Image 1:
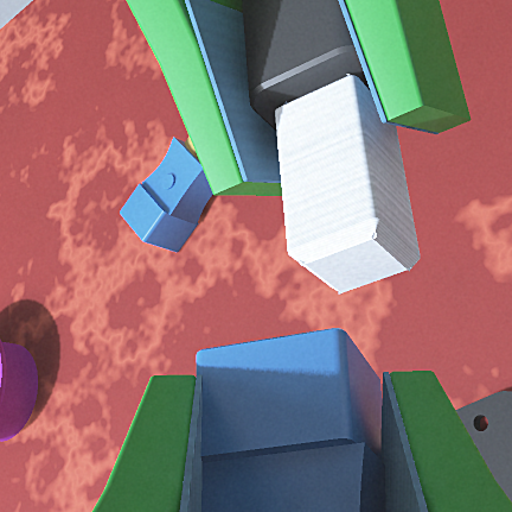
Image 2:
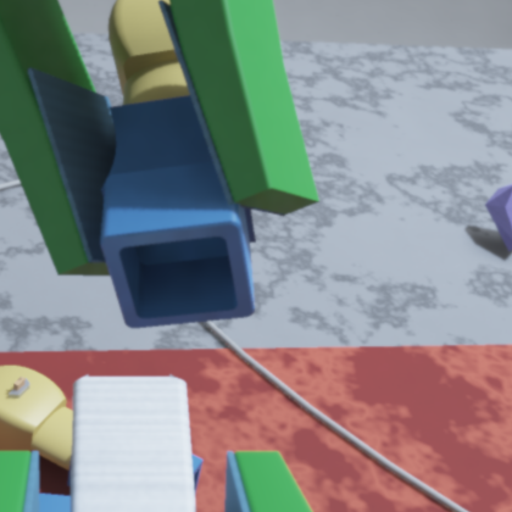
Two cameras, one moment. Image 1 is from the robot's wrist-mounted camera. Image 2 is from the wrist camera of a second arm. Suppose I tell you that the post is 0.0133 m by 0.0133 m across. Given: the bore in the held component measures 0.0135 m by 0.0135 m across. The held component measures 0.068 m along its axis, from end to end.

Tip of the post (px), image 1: (356, 267)
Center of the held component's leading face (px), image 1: (291, 365)
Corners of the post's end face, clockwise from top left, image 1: (298, 264), (374, 235), (412, 270), (340, 295)
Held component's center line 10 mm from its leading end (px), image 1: (294, 450)
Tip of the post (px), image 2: (128, 401)
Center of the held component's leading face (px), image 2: (179, 279)
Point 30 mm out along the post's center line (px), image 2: (123, 235)
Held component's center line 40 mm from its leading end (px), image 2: (181, 98)
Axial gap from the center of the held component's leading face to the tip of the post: 14.0 mm
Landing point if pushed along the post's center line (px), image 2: (186, 364)
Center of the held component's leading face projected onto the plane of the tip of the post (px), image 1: (282, 261)
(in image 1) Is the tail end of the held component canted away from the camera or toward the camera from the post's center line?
Away
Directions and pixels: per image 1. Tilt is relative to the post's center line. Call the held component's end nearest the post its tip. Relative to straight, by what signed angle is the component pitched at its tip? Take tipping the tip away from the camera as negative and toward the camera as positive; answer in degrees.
+2°
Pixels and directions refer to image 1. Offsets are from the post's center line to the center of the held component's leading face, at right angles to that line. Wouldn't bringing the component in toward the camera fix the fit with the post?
No
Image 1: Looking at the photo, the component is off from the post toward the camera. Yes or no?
Yes
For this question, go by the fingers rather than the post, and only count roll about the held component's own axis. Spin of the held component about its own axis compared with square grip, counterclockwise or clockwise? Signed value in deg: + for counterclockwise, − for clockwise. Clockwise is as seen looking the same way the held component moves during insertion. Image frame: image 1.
+20
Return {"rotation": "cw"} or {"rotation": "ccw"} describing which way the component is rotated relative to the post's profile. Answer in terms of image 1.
{"rotation": "cw"}
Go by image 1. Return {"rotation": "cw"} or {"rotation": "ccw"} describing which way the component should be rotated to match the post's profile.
{"rotation": "ccw"}
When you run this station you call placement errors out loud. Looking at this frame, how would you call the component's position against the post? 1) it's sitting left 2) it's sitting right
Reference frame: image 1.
1
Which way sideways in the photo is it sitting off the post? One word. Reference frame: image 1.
left
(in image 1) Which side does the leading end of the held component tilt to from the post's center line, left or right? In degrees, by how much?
Right, 3°
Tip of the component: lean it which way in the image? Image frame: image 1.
Left
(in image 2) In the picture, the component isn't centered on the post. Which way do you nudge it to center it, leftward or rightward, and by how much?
Leftward, 7.3 mm
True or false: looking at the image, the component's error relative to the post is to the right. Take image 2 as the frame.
True
